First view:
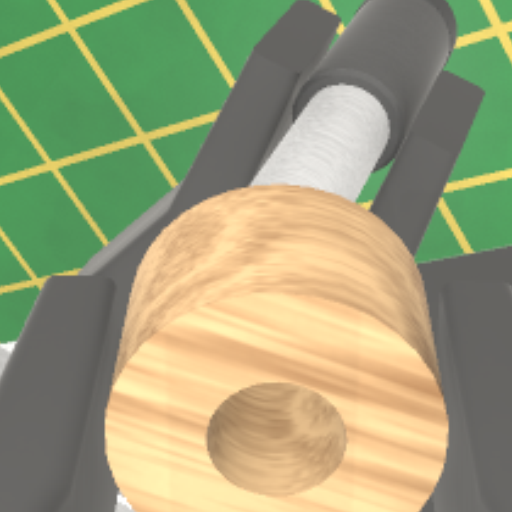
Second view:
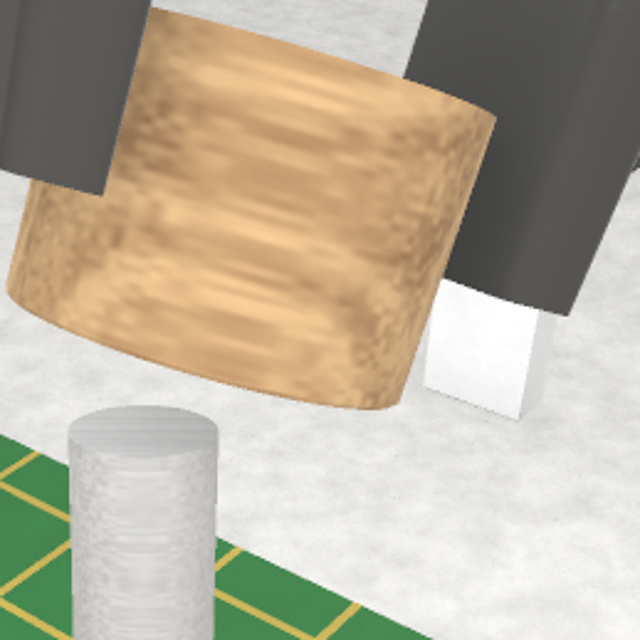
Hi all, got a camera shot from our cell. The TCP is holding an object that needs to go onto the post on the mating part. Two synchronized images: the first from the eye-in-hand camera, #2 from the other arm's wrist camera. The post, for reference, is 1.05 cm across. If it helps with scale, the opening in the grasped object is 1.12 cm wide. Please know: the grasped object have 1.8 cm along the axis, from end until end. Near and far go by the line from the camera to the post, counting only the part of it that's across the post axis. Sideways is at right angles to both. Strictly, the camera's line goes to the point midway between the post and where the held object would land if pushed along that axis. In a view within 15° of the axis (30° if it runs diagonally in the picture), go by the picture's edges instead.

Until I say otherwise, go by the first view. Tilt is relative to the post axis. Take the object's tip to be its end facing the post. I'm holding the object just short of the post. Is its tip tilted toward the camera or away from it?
Away from the camera.
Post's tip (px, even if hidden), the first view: (258, 265)
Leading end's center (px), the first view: (278, 314)
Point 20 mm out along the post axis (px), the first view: (183, 385)
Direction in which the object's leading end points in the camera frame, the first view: [0.00, -0.42, 0.91]
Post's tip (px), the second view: (143, 430)
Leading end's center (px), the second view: (202, 344)
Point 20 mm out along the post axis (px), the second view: (143, 127)
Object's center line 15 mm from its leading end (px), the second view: (268, 116)
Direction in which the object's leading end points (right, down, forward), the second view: [-0.26, 0.91, 0.32]
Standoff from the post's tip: 6.0 mm
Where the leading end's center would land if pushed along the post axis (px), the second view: (201, 428)
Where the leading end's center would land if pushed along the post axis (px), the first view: (297, 281)

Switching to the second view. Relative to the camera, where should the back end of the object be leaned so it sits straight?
Toward the camera

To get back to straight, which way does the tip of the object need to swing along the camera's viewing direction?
Away from the camera
